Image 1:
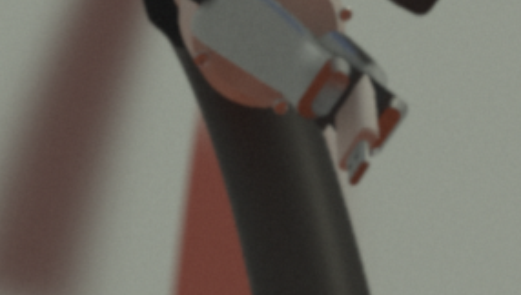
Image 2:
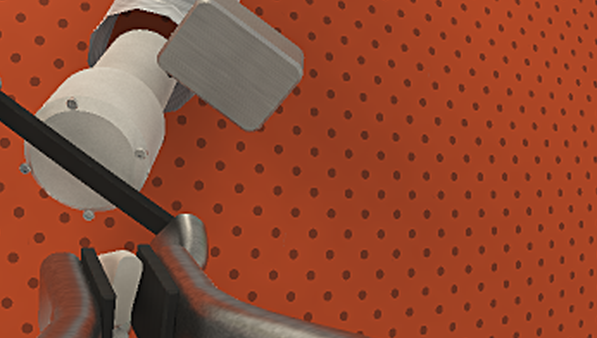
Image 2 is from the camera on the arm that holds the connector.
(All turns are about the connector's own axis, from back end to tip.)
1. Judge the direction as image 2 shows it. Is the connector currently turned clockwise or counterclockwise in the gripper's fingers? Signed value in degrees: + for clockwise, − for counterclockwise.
18
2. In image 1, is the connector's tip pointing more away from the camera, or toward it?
toward
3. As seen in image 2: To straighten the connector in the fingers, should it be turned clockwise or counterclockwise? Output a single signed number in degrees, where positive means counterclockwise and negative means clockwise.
18
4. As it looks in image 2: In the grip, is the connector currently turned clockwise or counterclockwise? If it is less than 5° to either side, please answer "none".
clockwise
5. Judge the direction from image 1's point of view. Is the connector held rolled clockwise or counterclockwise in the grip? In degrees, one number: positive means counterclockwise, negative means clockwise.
18
